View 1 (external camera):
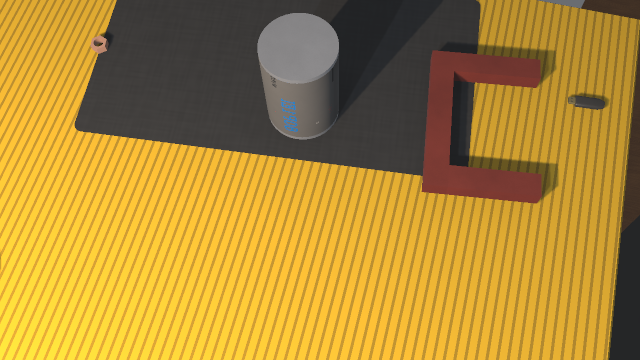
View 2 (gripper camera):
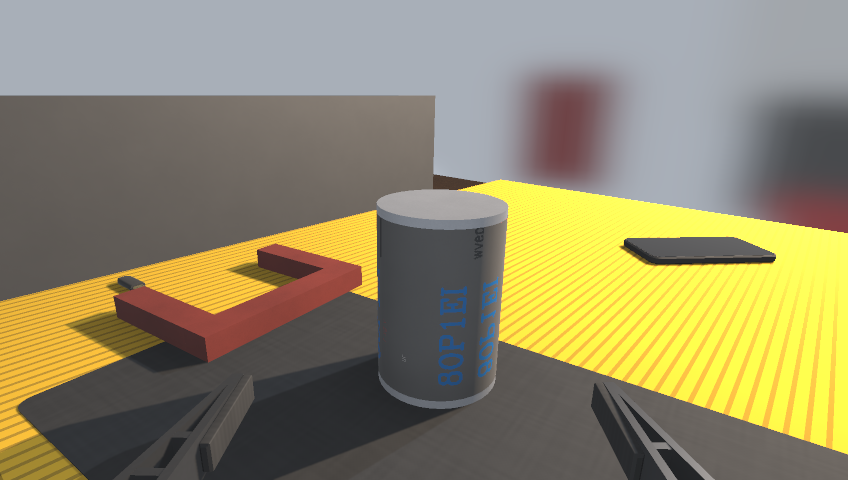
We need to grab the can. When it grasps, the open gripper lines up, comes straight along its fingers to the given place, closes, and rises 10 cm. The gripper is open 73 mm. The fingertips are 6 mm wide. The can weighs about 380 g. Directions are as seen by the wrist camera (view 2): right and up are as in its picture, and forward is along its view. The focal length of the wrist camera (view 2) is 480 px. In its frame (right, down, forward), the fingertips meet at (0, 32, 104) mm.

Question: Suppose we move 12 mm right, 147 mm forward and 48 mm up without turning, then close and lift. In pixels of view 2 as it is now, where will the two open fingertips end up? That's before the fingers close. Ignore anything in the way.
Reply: (376, 208) and (515, 211)

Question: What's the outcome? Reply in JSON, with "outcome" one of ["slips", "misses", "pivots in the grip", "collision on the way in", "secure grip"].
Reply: {"outcome": "slips"}
